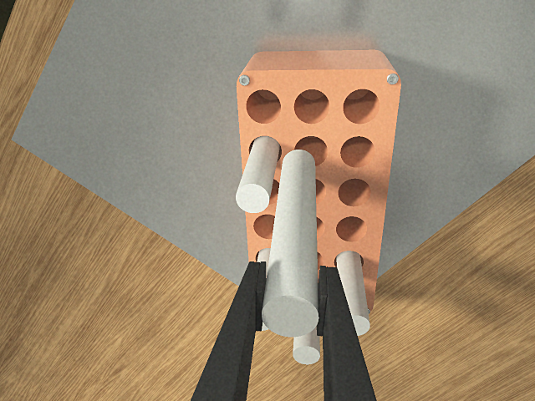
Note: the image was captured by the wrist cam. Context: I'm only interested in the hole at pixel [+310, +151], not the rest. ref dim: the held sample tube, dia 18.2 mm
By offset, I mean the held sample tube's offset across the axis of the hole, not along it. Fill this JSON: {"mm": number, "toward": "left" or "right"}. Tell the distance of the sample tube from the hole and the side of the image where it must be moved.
{"mm": 6.7, "toward": "right"}
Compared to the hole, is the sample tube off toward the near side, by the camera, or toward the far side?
Toward the near side, 11.4 mm.
